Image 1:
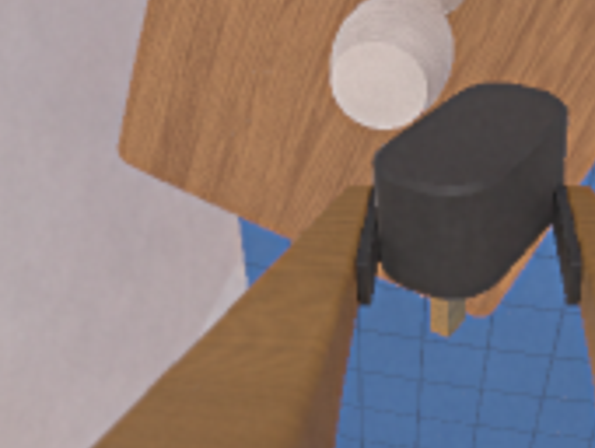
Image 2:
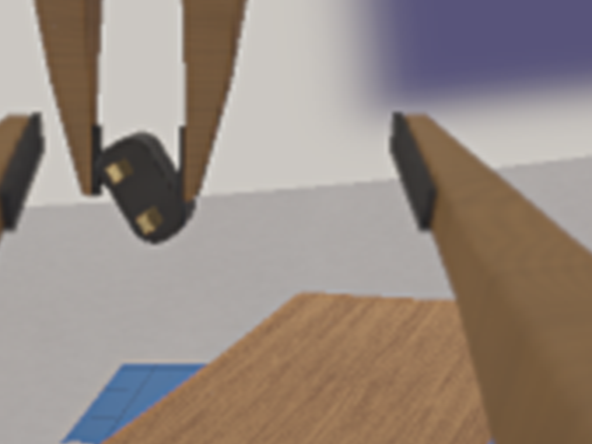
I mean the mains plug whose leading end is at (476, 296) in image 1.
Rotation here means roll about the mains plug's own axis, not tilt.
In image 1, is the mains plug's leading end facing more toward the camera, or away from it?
away

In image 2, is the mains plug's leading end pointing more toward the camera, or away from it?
toward

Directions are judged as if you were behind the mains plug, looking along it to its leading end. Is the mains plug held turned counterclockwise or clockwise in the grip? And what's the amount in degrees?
31 deg clockwise

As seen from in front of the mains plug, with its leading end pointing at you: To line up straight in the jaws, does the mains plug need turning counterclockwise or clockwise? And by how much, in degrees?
31 deg clockwise
